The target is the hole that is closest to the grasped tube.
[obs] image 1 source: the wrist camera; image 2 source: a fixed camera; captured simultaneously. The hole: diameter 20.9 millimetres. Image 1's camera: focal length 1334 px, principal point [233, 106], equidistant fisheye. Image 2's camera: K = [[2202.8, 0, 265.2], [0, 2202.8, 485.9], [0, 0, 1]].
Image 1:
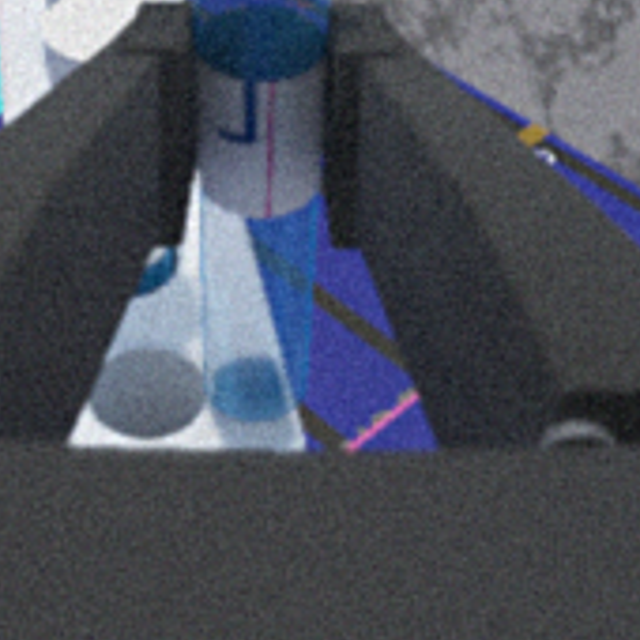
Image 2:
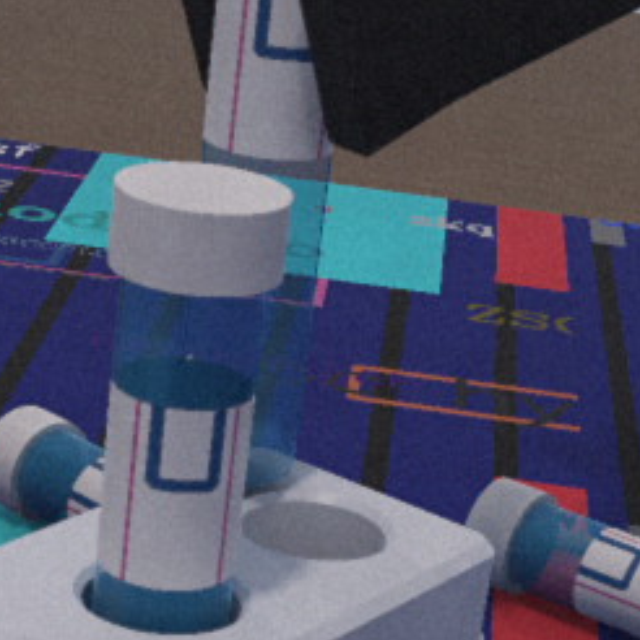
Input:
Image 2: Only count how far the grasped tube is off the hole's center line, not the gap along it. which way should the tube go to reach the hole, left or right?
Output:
right
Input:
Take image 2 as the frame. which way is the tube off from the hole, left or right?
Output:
left
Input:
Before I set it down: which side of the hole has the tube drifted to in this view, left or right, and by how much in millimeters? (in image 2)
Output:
Left, 12.8 millimeters
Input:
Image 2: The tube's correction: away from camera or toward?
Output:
Toward the camera.
